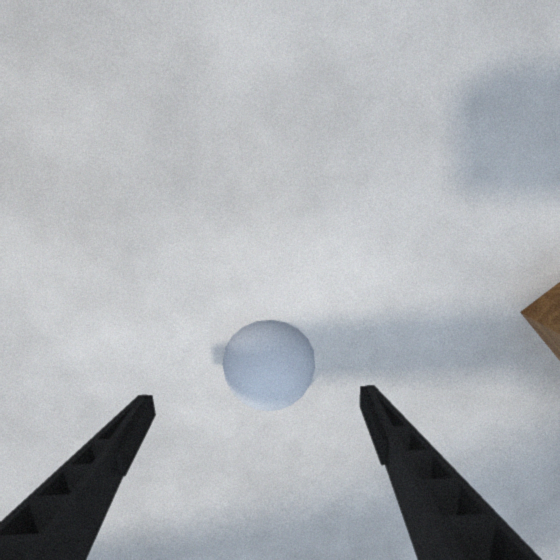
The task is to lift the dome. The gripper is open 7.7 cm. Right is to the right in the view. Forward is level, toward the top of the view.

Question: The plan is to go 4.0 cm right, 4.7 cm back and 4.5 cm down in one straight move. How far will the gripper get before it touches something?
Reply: About 6.1 cm
